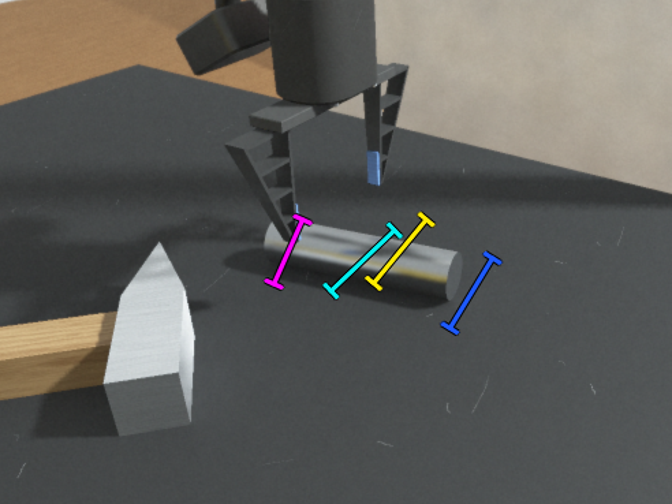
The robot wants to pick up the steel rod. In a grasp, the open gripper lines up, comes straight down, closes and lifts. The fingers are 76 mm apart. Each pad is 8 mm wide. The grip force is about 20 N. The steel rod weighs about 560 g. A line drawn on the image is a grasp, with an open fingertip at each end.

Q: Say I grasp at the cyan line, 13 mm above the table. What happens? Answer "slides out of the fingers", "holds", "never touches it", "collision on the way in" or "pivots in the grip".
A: holds
